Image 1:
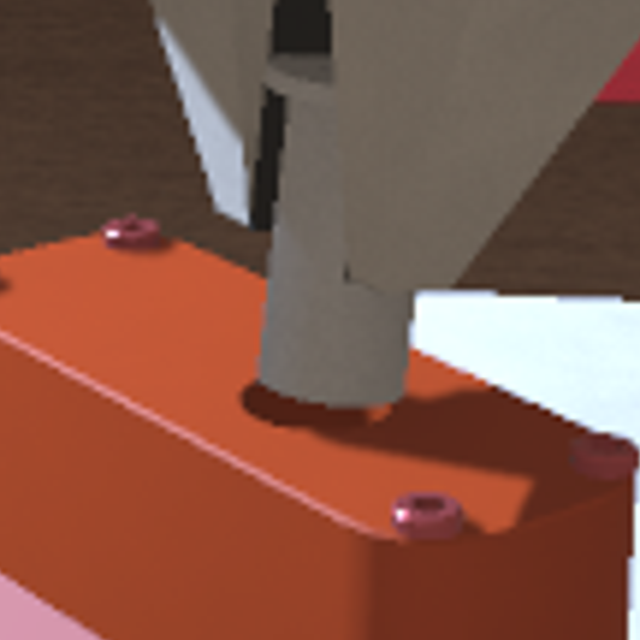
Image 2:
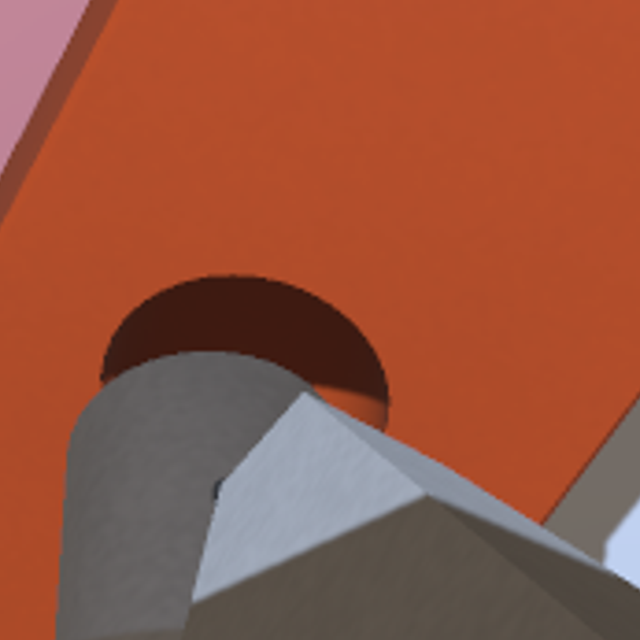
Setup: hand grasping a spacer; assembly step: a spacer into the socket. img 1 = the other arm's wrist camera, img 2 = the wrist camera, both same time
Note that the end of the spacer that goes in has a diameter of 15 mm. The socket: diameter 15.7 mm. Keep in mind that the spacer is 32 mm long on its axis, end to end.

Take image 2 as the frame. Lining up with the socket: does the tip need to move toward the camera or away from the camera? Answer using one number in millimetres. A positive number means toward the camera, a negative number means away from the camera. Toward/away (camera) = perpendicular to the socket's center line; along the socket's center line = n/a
3
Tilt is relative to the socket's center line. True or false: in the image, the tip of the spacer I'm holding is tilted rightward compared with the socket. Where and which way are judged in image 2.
False
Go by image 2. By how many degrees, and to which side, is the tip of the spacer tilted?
8° to the left
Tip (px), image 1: (330, 383)
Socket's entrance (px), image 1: (315, 400)
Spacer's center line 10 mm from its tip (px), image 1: (342, 287)
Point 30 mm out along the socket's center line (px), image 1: (322, 118)
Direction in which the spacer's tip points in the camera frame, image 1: [-0.11, 0.98, 0.17]
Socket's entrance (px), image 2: (243, 396)
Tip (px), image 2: (207, 462)
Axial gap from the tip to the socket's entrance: 3 mm
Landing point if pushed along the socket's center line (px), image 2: (213, 429)
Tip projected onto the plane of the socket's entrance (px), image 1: (330, 410)
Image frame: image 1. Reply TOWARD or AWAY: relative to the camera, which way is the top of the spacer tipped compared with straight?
AWAY
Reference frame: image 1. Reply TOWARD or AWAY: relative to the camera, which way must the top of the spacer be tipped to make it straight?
TOWARD
